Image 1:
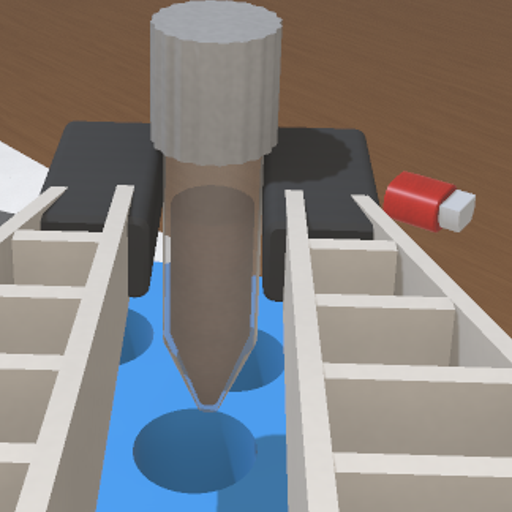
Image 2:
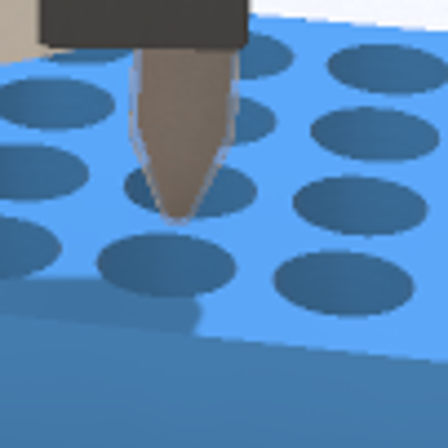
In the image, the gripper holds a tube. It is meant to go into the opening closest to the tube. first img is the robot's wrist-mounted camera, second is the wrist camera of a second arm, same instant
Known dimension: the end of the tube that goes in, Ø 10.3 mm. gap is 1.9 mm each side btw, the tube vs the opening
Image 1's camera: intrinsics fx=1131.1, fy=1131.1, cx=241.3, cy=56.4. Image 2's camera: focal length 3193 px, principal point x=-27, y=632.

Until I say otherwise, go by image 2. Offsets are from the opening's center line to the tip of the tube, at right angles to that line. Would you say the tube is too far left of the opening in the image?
No

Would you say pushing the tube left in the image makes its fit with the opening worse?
No

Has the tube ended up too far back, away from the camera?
No

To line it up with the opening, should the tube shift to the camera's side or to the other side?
the other side

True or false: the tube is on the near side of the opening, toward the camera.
True
